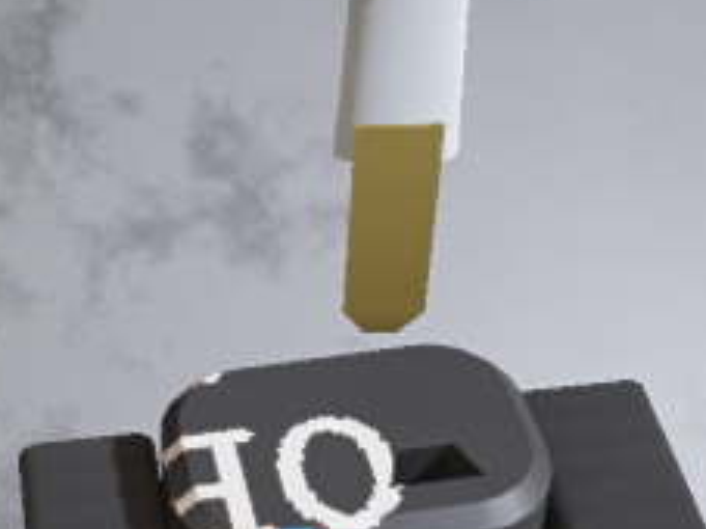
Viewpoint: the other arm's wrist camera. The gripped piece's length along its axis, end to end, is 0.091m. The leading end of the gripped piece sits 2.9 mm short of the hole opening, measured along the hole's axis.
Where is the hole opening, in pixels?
(430, 462)

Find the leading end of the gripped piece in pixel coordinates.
(379, 328)

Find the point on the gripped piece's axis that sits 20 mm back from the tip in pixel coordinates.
(401, 80)

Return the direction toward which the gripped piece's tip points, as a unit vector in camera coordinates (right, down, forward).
[0.08, 0.72, 0.69]

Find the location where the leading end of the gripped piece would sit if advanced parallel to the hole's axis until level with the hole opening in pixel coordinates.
(376, 358)

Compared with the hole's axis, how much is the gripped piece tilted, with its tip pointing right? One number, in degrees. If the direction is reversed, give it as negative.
-0.2

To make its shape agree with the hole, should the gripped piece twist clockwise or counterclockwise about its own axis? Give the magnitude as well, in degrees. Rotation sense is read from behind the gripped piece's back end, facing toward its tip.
Counterclockwise, 10.2°

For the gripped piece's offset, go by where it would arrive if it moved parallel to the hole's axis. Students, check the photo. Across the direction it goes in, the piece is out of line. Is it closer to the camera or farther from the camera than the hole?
Farther

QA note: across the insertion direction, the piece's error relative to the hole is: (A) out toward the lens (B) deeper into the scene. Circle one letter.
B

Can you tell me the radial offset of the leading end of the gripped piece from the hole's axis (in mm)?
10 mm
